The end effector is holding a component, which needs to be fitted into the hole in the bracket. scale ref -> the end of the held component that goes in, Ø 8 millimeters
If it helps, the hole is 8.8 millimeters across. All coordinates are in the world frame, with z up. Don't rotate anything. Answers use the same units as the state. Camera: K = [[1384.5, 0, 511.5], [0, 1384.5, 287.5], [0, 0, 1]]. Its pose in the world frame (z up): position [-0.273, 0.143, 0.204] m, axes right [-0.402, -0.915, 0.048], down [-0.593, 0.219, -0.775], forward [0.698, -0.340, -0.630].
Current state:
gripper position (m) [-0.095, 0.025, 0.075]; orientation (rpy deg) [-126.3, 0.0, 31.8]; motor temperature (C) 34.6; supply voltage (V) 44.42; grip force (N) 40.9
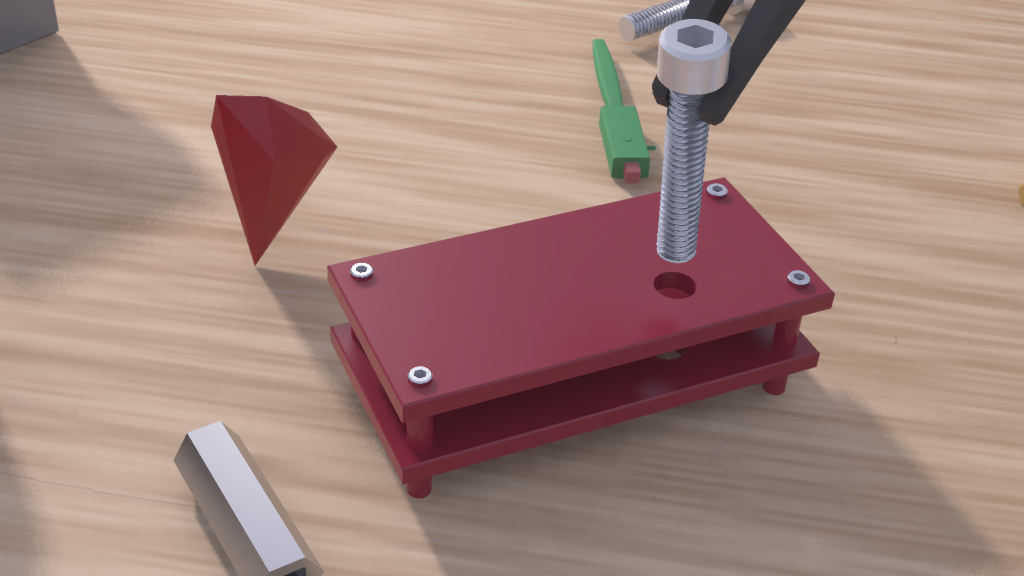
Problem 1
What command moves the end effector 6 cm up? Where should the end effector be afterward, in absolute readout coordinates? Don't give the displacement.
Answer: [-0.095, 0.025, 0.135]
